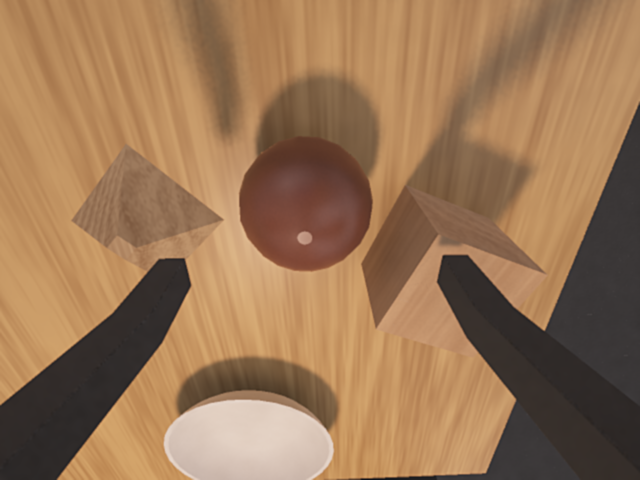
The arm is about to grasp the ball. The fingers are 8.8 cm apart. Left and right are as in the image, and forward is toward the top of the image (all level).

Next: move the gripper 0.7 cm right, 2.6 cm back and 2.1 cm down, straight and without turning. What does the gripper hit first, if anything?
The wooden cube

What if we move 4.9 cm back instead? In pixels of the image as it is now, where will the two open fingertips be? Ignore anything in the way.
(211, 366) and (418, 363)

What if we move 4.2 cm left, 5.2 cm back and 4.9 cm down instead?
(158, 298) and (318, 295)

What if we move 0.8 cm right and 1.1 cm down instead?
(219, 255) and (449, 252)

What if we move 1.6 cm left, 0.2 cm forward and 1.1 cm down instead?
(153, 250) and (388, 247)

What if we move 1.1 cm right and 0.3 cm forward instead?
(219, 265) and (471, 262)

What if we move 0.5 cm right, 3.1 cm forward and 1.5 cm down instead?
(199, 172) and (456, 170)

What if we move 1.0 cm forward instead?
(181, 247) and (443, 244)
